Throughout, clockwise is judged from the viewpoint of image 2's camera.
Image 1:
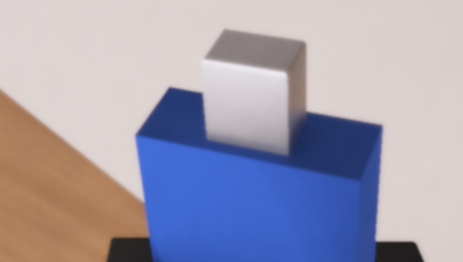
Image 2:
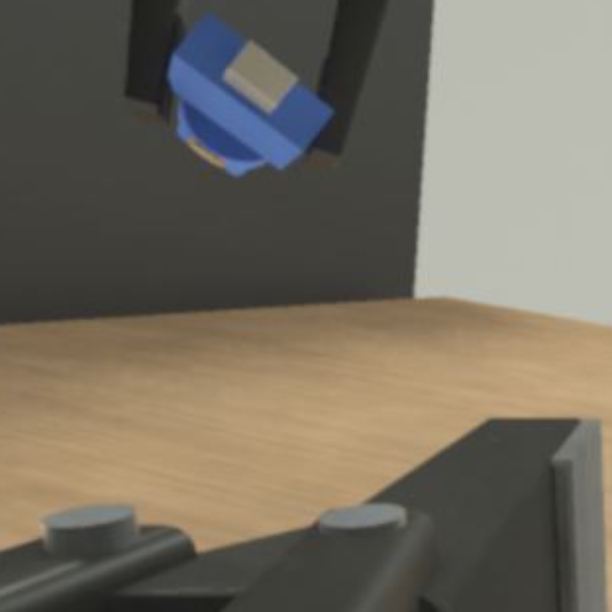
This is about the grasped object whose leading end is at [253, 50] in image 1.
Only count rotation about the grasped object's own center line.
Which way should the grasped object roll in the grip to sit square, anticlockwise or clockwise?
anticlockwise
